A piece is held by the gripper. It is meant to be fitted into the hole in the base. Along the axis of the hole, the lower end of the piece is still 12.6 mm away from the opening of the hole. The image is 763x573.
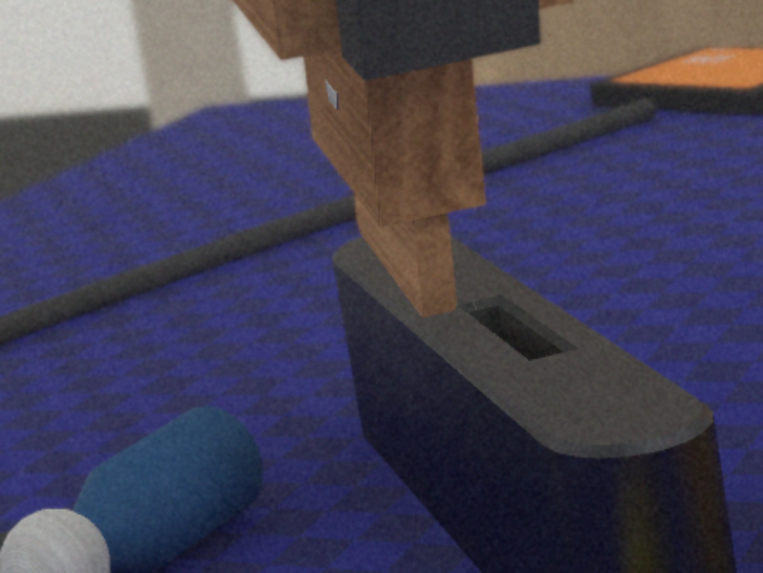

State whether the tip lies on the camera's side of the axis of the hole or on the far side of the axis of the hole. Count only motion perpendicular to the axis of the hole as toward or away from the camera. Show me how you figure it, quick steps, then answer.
Tip at (405, 270), hole at (514, 325)
Gap along the axis ≈ 12.6 mm
Pushed straight in, it lands at (422, 369)
Its miss has a component of 29.2 px towards the camera
Scale that way ≈ 2.48 px/mm
Offset = 29.2 / 2.48 = 11.8 mm
Answer: camera's side
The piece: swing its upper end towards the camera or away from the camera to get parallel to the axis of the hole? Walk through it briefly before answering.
If it were straight, the piece would be seen about 75° from end-on
It's seen about 64° from end-on
Its upper end leans 75 - 64 = 11° towards the camera, so its tip points away from the camera
Answer: away
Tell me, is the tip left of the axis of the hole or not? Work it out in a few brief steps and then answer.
Tip at (405, 270), hole at (514, 325)
Gap along the axis ≈ 12.6 mm
Pushed straight in, it lands at (422, 369)
Its miss has a component of 97.8 px left
Scale that way ≈ 8.07 px/mm
Offset = 97.8 / 8.07 = 12.1 mm
Answer: yes
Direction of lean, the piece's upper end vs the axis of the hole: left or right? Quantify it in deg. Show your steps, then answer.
Tip at (405, 270)
20 mm back along its center line: (389, 117)
If it were straight, that would be at (378, 109)
The difference has a component of 10.2 px right
At about 8.46 px/mm, that's 10.2 / 8.46 = 1.2 mm
Its upper end leans asin(1.2 / 20) = 3° that way, so its tip points left
Answer: right, 3 degrees
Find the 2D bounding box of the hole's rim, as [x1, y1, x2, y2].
[465, 298, 568, 356]
